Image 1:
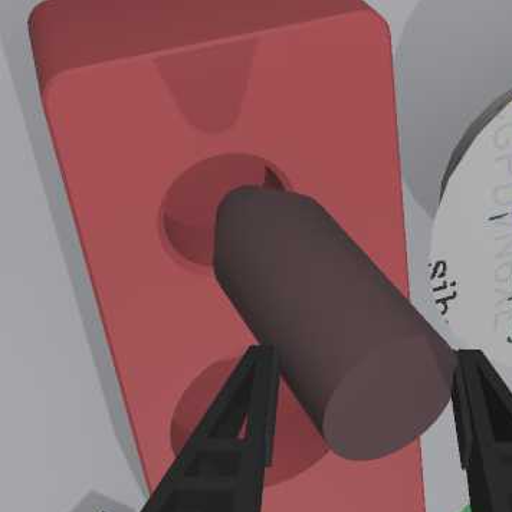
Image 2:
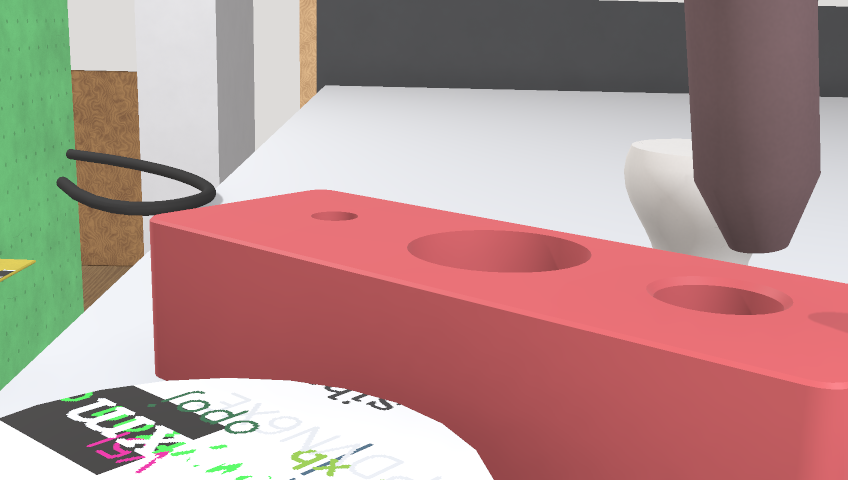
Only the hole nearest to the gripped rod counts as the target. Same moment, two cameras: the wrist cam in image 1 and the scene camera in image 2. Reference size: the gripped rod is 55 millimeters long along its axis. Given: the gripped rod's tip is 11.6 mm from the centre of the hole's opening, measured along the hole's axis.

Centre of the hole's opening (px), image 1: (228, 217)
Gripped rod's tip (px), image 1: (243, 210)
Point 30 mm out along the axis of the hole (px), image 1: (268, 299)
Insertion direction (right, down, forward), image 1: [-0.37, -0.45, 0.82]
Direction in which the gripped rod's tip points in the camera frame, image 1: [-0.50, -0.47, 0.73]
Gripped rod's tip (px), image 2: (758, 244)
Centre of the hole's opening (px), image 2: (718, 294)
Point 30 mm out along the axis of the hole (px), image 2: (732, 143)
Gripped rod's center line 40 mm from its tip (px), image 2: (750, 32)
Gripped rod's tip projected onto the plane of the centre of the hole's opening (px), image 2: (752, 303)
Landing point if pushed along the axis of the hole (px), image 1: (229, 182)
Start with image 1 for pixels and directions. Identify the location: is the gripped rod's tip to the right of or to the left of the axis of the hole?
Right
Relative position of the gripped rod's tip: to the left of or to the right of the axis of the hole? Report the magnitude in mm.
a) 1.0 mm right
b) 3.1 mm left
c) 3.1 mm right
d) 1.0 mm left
c
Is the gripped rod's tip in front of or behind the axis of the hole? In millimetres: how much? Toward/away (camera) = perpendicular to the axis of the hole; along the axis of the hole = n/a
In front, 7.0 mm
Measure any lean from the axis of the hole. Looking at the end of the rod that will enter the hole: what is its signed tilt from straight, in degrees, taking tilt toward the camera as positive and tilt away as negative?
6.4°
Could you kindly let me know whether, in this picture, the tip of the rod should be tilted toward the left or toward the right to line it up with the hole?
The tip should be tilted toward the right.
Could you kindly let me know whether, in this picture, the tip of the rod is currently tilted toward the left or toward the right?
The tip is tilted toward the left.
